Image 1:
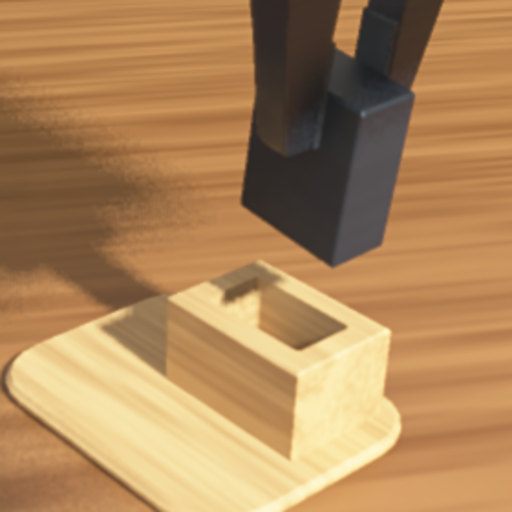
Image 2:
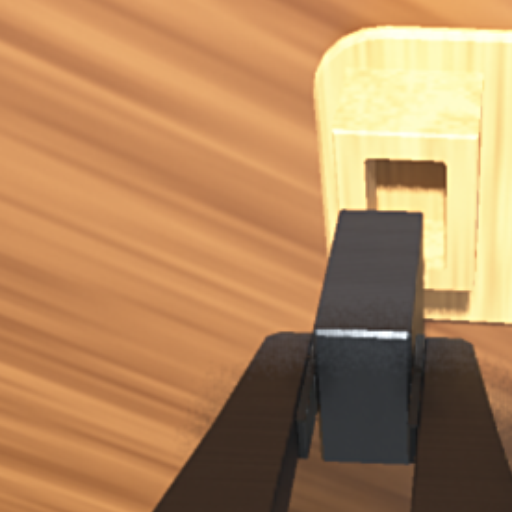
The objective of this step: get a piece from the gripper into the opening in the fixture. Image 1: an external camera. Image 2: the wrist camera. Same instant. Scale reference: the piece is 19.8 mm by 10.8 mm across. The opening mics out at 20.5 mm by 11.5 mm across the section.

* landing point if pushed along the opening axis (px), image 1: (302, 319)
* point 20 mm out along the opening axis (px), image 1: (285, 194)
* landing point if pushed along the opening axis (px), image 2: (394, 195)
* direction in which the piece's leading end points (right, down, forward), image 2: [0.06, -0.56, 0.83]
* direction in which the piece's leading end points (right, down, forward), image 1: [-0.10, 0.75, 0.66]
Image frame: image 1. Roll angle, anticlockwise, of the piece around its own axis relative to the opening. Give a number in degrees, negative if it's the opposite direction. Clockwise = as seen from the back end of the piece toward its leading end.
0
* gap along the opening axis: 15.9 mm
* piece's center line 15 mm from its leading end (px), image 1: (325, 136)
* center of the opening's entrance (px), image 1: (277, 312)
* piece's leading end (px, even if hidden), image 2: (382, 272)
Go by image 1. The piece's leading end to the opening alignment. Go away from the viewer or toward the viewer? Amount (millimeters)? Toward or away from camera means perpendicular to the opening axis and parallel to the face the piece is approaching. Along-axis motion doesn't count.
1.4 mm away
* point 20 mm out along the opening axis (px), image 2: (392, 316)
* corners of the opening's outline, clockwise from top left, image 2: (363, 157), (446, 161), (446, 270), (369, 267)
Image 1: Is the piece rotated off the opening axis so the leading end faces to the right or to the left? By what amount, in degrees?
5 degrees left
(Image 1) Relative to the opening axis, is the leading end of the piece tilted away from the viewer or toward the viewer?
away
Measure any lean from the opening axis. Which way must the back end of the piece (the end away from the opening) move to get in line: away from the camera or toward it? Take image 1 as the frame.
Away from the camera
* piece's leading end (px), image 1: (309, 226)
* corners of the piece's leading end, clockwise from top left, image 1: (242, 206), (289, 187), (378, 246), (331, 268)
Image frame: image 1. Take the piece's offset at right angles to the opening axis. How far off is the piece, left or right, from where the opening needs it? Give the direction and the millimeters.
3.9 mm right
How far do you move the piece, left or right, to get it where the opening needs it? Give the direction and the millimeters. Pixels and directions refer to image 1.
3.9 mm left
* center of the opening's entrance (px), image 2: (406, 216)
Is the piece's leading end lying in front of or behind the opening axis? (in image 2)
in front
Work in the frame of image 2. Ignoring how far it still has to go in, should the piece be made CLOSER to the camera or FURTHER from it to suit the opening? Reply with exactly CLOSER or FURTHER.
FURTHER
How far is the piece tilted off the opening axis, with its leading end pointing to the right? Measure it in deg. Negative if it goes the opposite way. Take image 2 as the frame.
0
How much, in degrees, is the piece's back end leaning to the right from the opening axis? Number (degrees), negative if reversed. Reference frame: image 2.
0
